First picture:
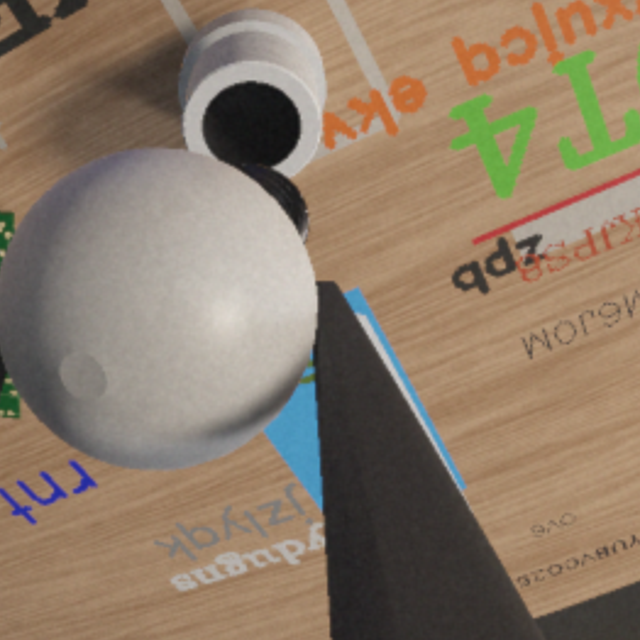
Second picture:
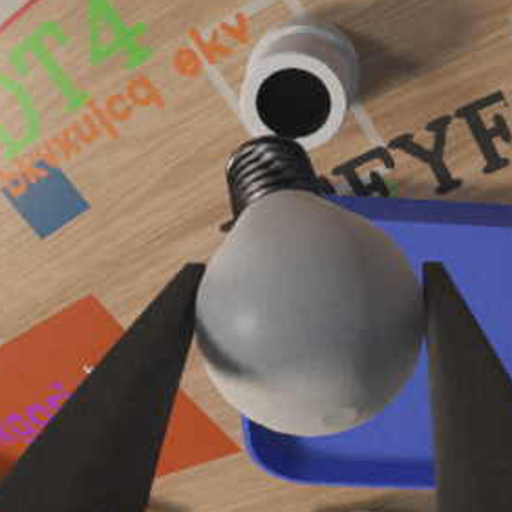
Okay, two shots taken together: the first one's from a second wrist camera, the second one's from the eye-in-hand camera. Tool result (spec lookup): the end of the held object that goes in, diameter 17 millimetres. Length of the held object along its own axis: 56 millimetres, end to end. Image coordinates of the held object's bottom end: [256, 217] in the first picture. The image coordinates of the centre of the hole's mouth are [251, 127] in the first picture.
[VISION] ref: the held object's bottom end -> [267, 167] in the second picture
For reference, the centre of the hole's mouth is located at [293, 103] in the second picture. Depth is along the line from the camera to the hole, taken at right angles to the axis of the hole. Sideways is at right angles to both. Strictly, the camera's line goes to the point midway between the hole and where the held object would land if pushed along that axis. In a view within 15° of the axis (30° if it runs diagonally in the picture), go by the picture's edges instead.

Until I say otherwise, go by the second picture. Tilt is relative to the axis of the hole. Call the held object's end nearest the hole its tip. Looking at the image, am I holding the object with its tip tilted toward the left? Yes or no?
Yes
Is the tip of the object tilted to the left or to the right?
The tip is tilted to the left.
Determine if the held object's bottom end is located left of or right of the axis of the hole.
Left
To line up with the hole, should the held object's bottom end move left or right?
Right
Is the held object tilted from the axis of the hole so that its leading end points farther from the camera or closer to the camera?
Closer
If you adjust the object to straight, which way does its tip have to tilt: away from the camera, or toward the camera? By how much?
Away from the camera, 7 degrees
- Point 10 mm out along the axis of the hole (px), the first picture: [251, 151]
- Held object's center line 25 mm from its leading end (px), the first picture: [197, 271]
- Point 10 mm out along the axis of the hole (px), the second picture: [287, 119]
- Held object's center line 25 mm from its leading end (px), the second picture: [292, 259]
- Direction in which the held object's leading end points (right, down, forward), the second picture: [-0.29, -0.74, 0.60]
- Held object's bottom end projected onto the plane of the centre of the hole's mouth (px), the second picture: [289, 105]
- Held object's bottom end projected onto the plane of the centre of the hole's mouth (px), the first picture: [257, 125]
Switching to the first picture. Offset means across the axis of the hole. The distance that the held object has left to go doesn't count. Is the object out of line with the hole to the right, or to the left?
right
